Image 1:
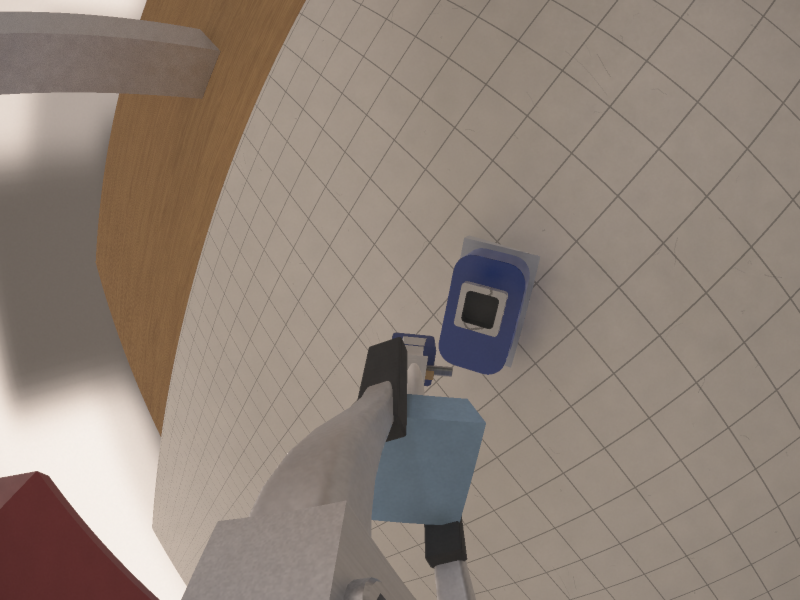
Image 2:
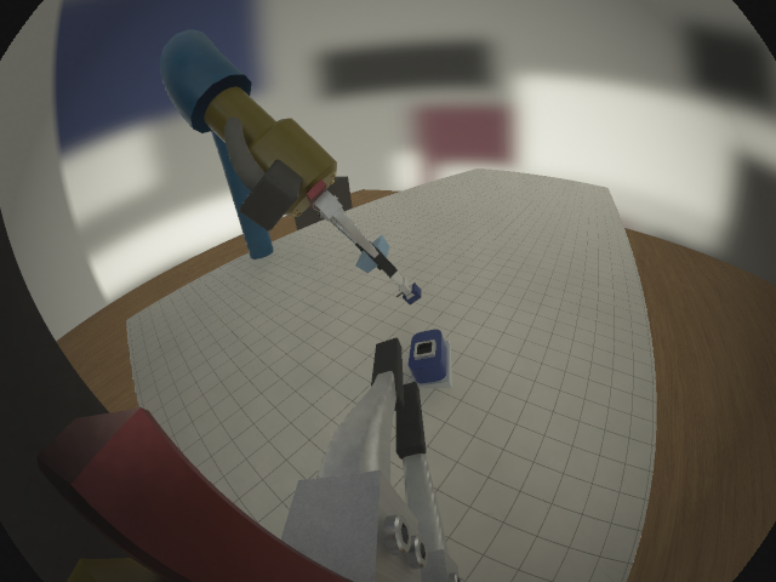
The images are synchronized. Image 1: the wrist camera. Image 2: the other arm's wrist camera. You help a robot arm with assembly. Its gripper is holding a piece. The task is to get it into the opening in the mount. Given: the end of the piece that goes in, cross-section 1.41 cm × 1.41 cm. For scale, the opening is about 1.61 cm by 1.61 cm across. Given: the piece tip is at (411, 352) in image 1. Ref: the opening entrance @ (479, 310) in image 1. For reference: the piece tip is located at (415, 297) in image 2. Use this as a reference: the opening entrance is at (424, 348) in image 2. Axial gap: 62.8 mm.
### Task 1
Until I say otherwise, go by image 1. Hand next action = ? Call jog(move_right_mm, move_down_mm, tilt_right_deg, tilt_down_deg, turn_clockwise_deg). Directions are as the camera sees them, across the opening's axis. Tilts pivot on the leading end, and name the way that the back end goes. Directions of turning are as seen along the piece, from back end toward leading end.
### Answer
jog(10.3, 1.9, -21, -2, 3)

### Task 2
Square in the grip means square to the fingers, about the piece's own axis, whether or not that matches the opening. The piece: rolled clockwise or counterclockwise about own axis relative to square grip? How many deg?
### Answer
Clockwise, 26.4 deg
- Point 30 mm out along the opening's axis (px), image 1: (464, 330)
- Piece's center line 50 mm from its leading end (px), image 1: (412, 443)
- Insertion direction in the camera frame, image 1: [0.38, -0.25, 0.89]
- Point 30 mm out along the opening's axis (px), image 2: (415, 326)
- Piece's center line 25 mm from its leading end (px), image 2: (397, 278)
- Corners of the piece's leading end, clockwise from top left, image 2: (410, 297), (421, 289), (421, 297), (409, 305)
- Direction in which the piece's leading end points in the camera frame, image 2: [0.67, 0.67, 0.32]
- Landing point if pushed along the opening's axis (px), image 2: (434, 346)
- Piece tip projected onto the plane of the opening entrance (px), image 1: (458, 303)

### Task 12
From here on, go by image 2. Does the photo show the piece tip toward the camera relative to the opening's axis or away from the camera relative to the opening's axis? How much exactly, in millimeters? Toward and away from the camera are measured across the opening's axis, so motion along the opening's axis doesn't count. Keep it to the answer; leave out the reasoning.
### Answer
Toward, 3.2 mm
